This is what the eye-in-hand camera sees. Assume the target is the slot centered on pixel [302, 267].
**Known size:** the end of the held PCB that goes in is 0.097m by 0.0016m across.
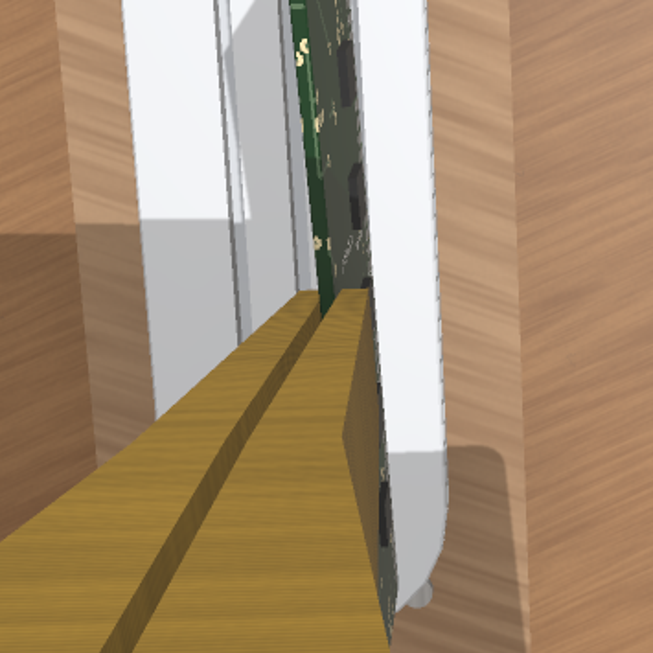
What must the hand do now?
Tilt the held PCB's rear end 16° toward the top of the picture, pivoting on its leading end. Move the held PCB 12.5 mm to the left and 2.3 mm toward the bottom of the picture. Then guide it straight in.
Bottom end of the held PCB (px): (365,262)
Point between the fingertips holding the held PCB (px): (342,348)
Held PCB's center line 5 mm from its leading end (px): (362,275)
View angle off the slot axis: 9°
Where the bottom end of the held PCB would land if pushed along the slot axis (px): (385,251)
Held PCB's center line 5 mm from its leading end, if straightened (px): (361,264)
